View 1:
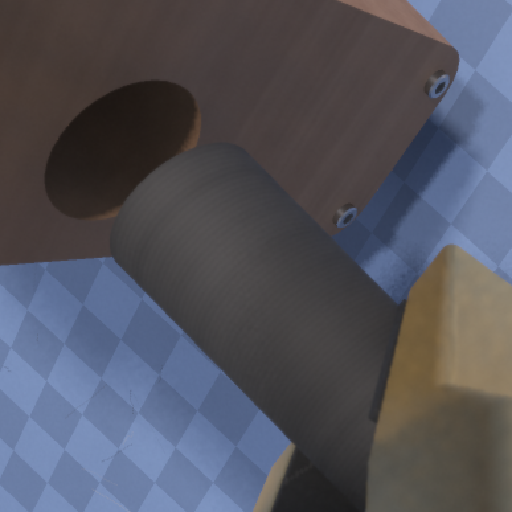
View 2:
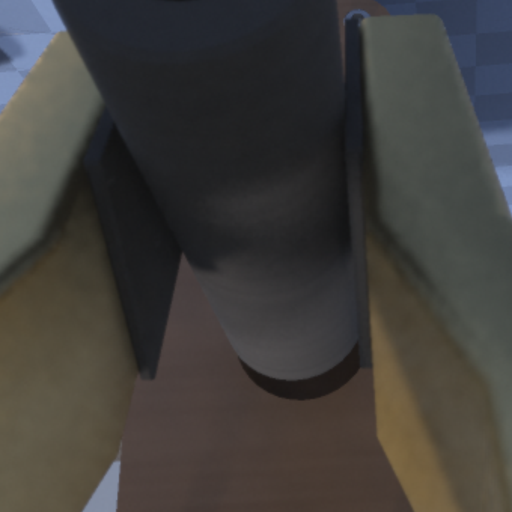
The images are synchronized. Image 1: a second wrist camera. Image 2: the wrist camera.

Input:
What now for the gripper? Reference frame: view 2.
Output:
It's lined up and straight, so slide it straight in.
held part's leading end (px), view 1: [186, 210]
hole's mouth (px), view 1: [127, 153]
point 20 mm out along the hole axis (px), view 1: [271, 299]
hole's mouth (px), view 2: [303, 331]
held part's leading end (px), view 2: [295, 310]
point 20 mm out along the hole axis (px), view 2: [286, 271]
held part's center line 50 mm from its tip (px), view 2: [224, 70]
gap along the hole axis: 8 mm
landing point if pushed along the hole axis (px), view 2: [301, 332]
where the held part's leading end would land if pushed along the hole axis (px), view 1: [128, 151]
